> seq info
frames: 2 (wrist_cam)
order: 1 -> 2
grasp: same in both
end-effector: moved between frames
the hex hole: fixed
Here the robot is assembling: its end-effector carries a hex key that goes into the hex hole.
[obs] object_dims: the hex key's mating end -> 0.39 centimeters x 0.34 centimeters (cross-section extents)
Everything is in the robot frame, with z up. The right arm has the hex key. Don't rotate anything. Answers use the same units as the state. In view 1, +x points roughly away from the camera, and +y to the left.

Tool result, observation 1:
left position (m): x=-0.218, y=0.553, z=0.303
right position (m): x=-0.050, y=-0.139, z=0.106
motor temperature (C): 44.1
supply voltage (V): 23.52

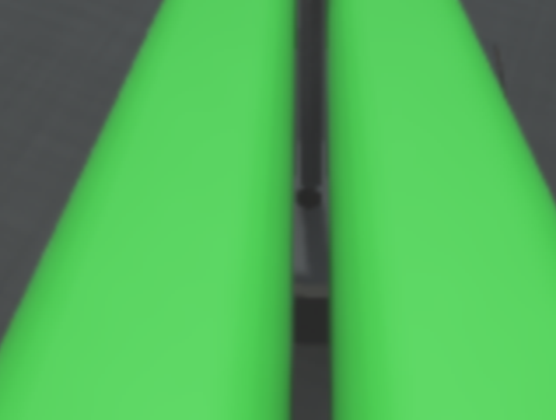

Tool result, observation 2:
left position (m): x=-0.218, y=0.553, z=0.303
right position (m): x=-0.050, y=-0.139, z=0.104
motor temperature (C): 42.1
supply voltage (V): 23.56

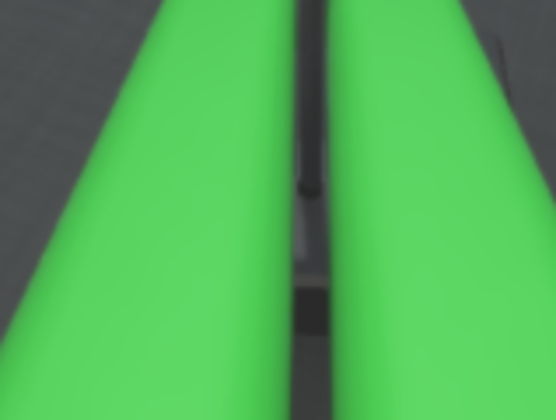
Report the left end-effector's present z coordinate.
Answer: 0.303 m
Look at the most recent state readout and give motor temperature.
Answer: 42.1 C
